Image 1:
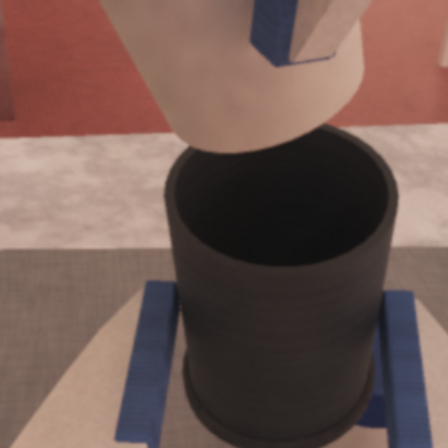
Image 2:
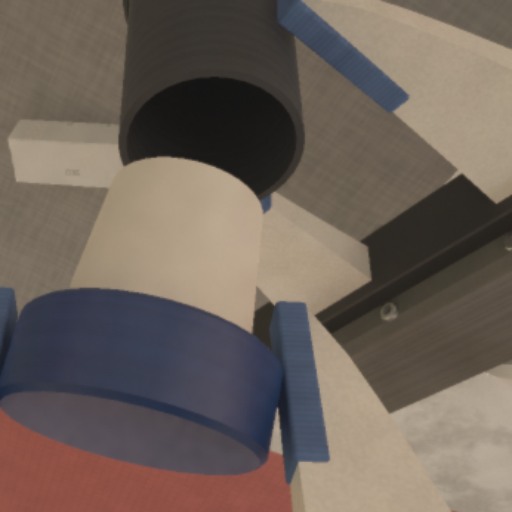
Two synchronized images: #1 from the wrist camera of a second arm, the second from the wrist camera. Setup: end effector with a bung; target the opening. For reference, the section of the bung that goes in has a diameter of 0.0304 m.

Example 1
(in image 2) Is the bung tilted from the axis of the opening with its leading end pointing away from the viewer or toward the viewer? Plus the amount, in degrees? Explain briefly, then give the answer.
If it were straight, the bung would be seen about 47° from end-on
It's seen about 59° from end-on
Its back end leans 59 - 47 = 12° away from the viewer, so its leading end points toward the viewer
Final answer: 12° toward

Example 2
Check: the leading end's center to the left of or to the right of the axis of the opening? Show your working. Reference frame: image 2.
Leading end at [186, 205], opening at [210, 148]
Gap along the axis ≈ 13.9 mm
Pushed straight in, it lands at [187, 148]
Its miss has a component of 23.7 px to the left
Scale that way ≈ 5.51 px/mm
Offset = 23.7 / 5.51 = 4.3 mm
Final answer: left

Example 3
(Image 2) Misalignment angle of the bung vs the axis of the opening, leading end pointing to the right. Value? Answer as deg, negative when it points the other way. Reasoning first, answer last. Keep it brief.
Leading end at [186, 205]
30 mm back along its center line: [147, 365]
If it were straight, that would be at [184, 353]
The difference has a component of 39.0 px to the left
At about 6.46 px/mm, that's 39.0 / 6.46 = 6.0 mm
Its back end leans asin(6.0 / 30) = 12° that way, so its leading end points to the right
Final answer: 12
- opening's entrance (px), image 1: [281, 188]
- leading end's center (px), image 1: [264, 88]
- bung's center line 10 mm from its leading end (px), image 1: [241, 14]
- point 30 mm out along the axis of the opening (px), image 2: [212, 280]
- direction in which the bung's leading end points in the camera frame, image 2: [0.22, -0.92, 0.32]
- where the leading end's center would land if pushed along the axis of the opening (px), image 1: [264, 172]

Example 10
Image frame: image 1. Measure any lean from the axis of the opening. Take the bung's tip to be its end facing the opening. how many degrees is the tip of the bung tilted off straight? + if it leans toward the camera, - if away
+3°

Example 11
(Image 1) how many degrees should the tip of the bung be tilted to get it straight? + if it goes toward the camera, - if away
-3°
